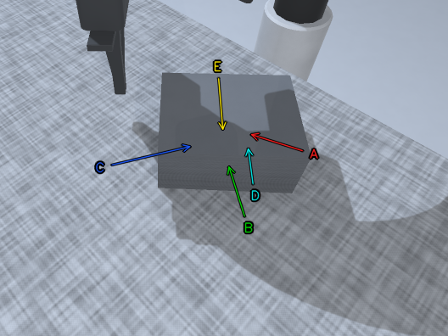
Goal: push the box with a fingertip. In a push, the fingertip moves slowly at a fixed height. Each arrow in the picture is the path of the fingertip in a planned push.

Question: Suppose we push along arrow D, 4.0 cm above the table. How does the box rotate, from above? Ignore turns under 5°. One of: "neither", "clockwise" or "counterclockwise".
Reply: counterclockwise

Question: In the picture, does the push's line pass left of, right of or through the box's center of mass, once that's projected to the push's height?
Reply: Right of it

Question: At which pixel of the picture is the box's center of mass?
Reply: [224, 130]

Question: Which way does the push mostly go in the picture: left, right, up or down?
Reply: up

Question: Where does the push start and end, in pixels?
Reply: From [253, 184] to [248, 148]
